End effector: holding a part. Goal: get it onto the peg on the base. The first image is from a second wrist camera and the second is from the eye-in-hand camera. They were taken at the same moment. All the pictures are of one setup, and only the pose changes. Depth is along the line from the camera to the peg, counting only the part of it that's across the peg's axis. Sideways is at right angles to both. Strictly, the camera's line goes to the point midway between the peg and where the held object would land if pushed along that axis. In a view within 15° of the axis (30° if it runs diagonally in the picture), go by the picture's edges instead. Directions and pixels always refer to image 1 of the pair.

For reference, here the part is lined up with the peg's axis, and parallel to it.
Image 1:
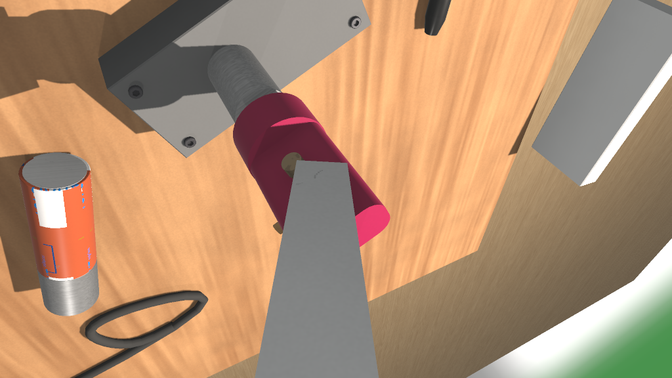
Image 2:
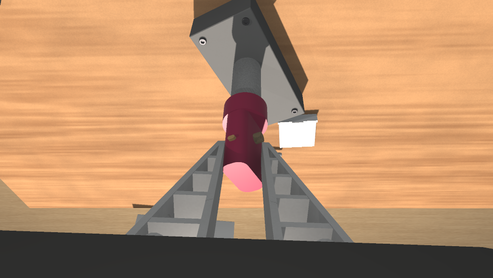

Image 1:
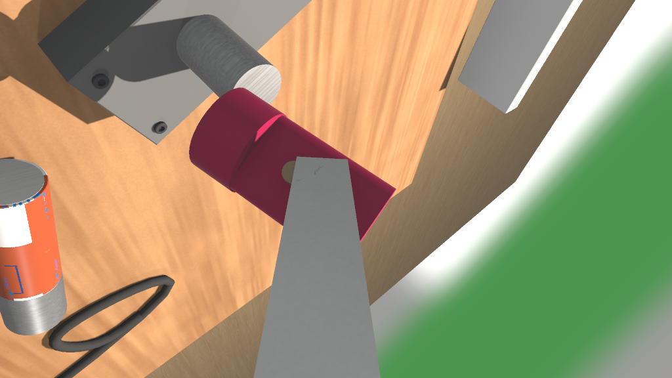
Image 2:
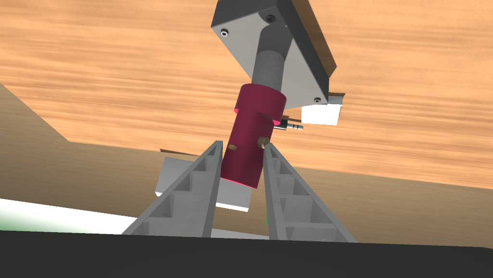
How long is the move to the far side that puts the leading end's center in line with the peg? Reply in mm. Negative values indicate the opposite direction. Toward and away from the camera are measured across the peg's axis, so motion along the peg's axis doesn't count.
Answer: 8.2
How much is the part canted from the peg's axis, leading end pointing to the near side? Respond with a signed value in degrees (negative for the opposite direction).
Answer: 16

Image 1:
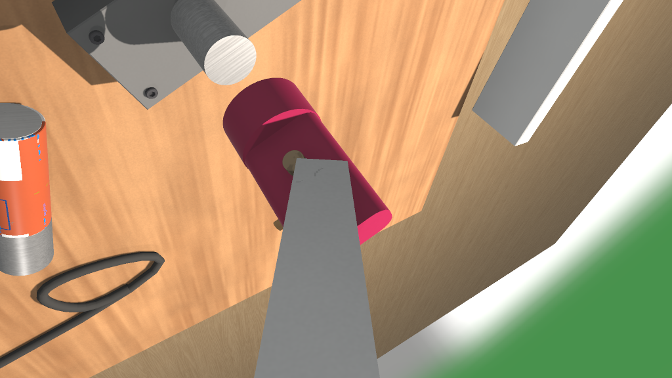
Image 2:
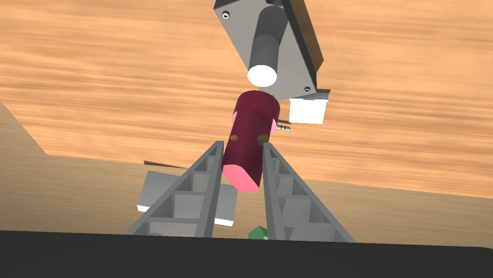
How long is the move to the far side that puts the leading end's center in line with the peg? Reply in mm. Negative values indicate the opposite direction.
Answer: 1.1
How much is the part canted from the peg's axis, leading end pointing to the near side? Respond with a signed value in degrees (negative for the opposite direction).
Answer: 5

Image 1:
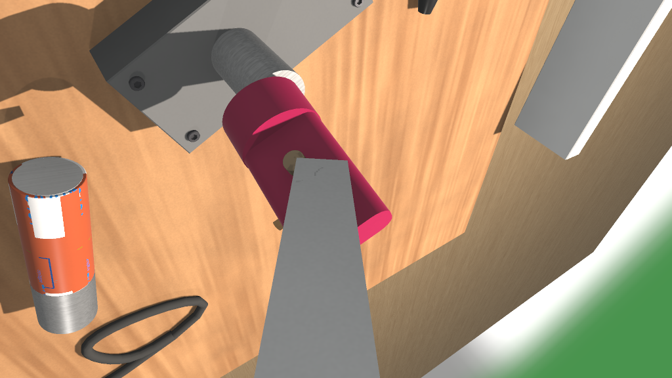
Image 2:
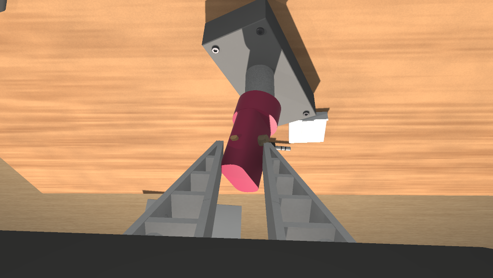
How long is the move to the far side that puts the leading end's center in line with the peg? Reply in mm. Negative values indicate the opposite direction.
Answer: 3.2
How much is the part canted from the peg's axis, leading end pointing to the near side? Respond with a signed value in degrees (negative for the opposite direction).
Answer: 9
